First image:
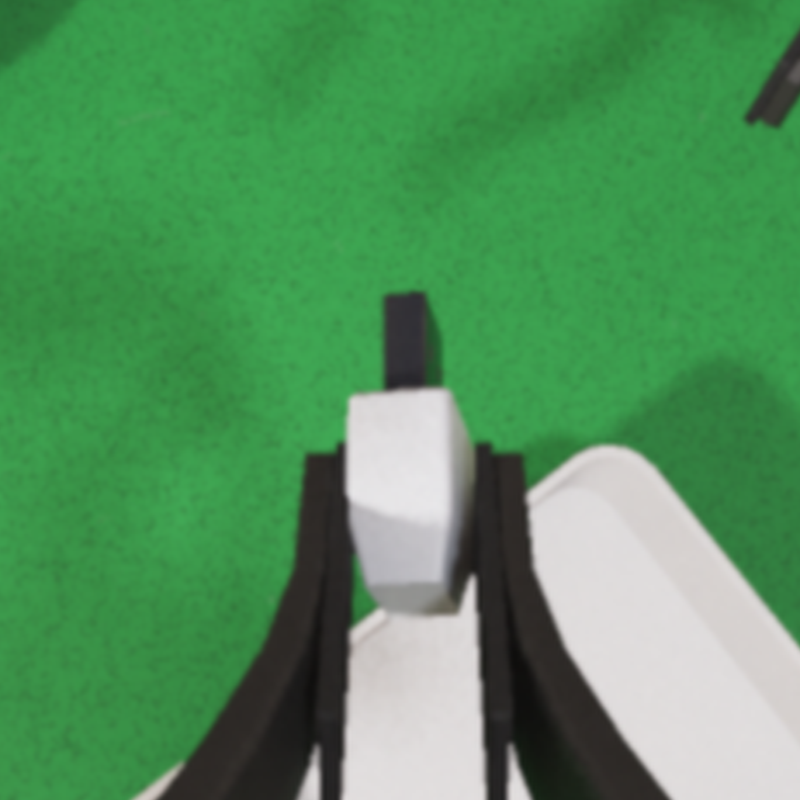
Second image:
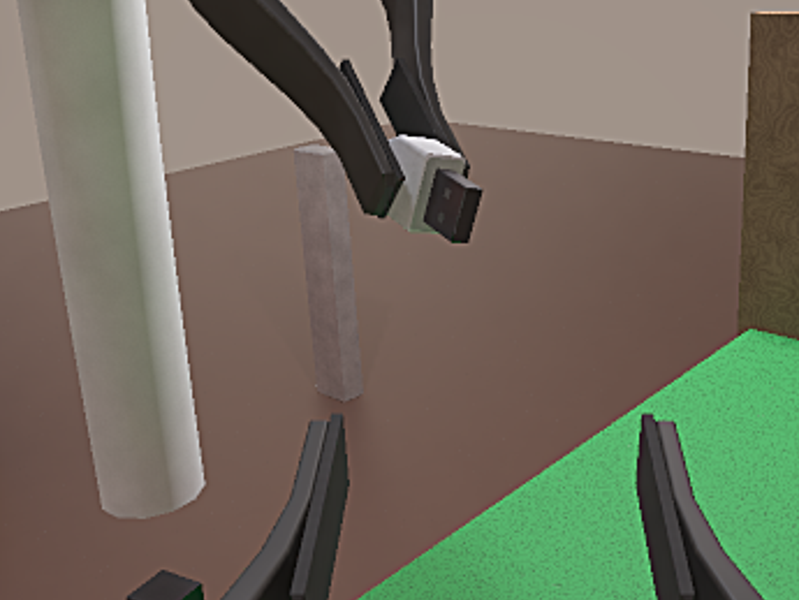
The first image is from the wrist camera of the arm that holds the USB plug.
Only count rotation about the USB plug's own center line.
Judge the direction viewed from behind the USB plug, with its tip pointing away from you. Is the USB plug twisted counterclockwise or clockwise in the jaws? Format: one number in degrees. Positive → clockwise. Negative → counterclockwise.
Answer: -10.0

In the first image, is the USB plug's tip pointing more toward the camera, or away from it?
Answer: Away

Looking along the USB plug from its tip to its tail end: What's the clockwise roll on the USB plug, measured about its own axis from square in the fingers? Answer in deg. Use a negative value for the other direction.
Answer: 10.0

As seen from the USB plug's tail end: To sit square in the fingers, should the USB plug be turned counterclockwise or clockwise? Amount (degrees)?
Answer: 10.0° clockwise

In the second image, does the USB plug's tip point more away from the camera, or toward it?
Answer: Toward
